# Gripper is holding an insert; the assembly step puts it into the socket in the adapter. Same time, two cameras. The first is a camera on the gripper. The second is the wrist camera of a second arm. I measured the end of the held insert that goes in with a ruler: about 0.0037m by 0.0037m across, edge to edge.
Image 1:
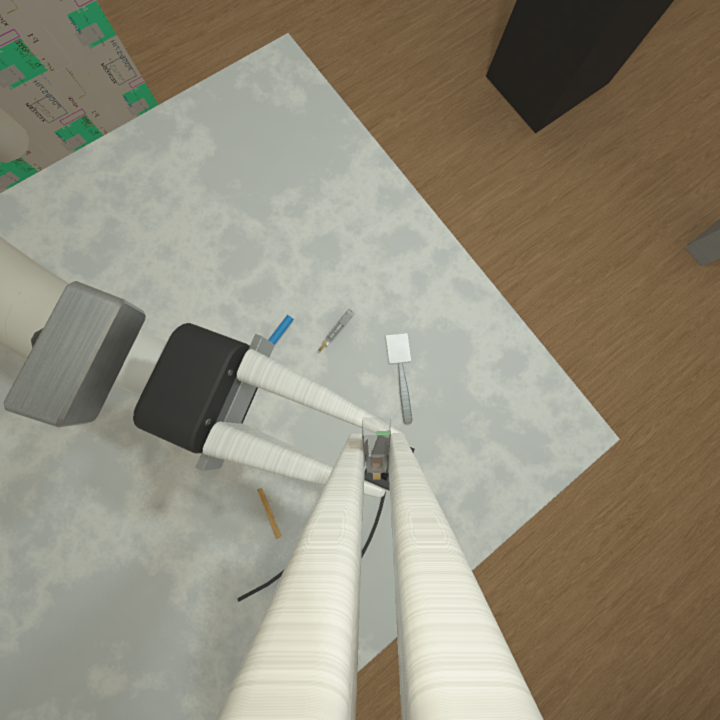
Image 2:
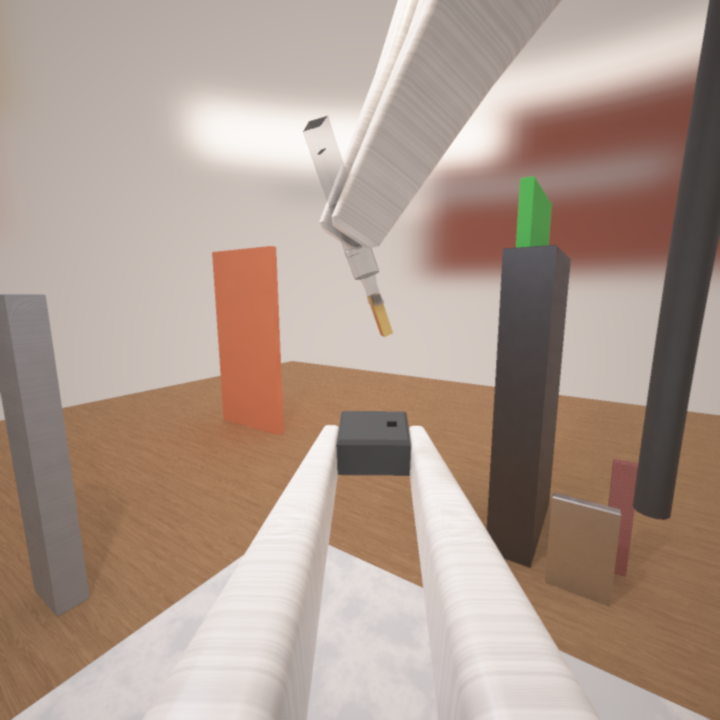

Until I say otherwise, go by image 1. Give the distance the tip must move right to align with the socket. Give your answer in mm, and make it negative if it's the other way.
-1
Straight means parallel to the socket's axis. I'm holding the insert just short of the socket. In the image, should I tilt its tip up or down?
Up
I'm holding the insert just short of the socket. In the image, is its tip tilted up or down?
Down
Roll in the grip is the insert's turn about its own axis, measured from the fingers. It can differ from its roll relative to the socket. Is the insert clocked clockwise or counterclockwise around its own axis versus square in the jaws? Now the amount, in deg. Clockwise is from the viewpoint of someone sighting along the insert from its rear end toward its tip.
Hard to tell from this view: probably between 22 degrees clockwise and 16 degrees counterclockwise. A closer look or another angle would help.
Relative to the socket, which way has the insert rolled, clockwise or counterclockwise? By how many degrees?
Unclear from this view: probably between 4 degrees counterclockwise and 43 degrees counterclockwise. I'd look again from closer, or from another side.
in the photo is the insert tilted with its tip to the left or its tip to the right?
left
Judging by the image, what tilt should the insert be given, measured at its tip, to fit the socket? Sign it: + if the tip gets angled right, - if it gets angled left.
7°
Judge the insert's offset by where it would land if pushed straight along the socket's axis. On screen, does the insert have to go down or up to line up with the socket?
Down
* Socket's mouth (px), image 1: (384, 476)
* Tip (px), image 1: (376, 475)
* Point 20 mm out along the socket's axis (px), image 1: (379, 478)
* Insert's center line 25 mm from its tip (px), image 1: (376, 462)
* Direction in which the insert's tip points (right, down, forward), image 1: [0.02, 0.52, 0.86]
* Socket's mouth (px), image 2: (392, 424)
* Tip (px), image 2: (386, 334)
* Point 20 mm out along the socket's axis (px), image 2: (393, 380)
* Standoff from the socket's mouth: 39 mm
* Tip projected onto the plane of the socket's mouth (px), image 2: (385, 424)
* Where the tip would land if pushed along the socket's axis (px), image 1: (385, 471)
